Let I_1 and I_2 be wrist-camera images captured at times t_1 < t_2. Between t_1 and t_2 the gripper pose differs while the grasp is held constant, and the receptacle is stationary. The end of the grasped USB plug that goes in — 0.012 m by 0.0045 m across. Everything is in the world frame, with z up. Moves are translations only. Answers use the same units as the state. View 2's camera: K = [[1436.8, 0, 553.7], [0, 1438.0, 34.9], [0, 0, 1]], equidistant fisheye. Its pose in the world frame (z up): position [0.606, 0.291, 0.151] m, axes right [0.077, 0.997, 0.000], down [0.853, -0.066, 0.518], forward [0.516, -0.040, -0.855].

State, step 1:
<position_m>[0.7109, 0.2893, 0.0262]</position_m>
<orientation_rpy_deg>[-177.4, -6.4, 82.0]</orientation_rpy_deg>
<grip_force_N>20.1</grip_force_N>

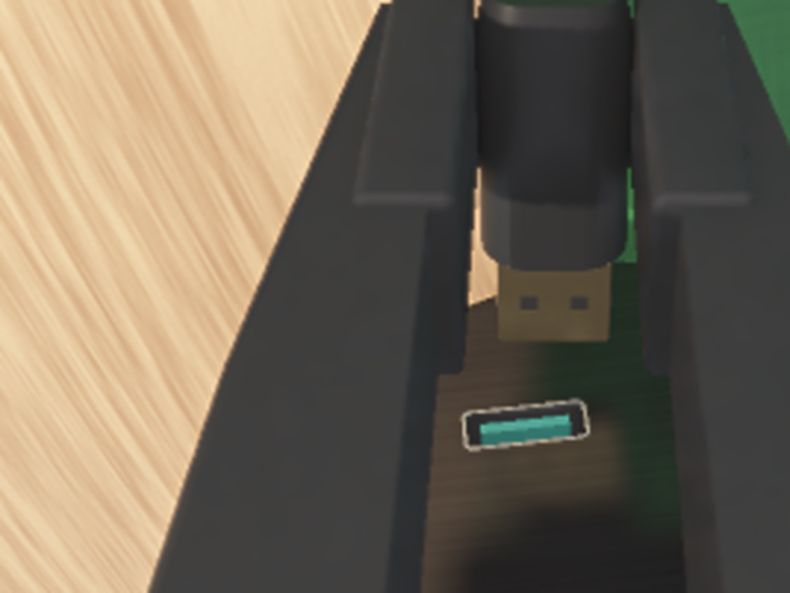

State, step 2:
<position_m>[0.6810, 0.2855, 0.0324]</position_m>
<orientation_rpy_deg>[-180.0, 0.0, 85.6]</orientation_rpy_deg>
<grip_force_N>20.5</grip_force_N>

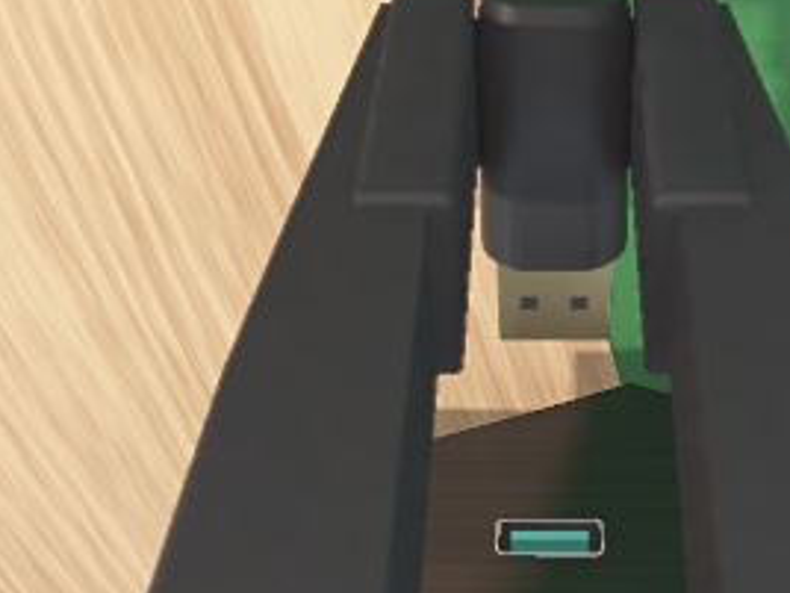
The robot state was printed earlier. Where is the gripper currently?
[0.6810, 0.2855, 0.0324]

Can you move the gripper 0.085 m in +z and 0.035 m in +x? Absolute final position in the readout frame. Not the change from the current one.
[0.7160, 0.2855, 0.1174]
